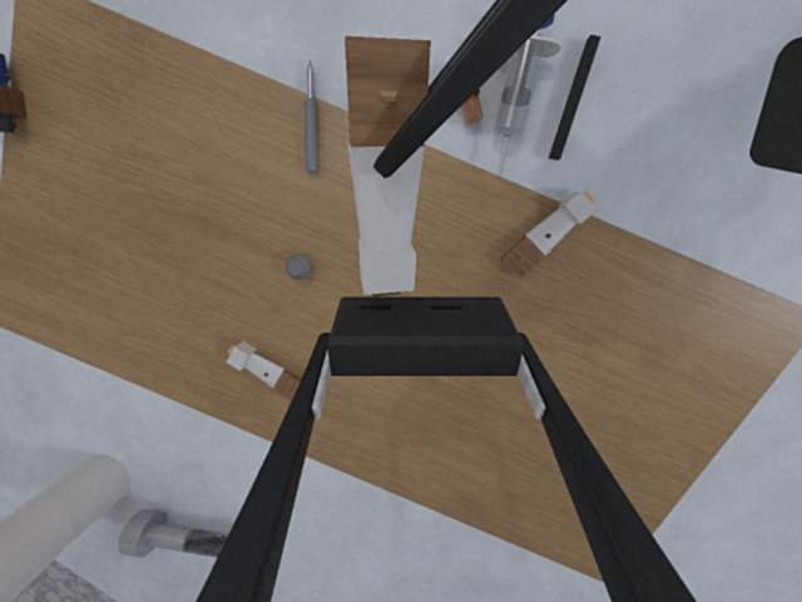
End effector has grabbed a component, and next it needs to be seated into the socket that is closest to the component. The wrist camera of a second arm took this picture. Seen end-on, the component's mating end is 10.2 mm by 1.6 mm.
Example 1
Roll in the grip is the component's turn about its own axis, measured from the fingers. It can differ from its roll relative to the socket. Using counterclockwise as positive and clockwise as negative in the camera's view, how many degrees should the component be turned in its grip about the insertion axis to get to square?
-9°
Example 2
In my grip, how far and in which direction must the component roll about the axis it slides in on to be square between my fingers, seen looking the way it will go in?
9° clockwise
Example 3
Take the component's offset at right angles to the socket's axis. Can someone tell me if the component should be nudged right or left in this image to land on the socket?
It should be nudged left.
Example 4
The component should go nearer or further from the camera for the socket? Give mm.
Further, 2.7 mm.
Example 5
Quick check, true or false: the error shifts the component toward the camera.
True
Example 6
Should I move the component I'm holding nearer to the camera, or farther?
I should move it farther.
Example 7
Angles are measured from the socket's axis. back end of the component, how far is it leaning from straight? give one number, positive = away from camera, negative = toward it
-2°
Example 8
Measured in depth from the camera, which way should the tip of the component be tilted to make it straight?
Toward the camera
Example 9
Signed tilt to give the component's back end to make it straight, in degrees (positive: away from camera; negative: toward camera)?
+2°
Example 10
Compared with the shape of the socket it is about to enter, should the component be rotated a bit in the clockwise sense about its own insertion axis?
Yes
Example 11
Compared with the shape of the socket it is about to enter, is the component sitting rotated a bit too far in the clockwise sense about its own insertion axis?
No
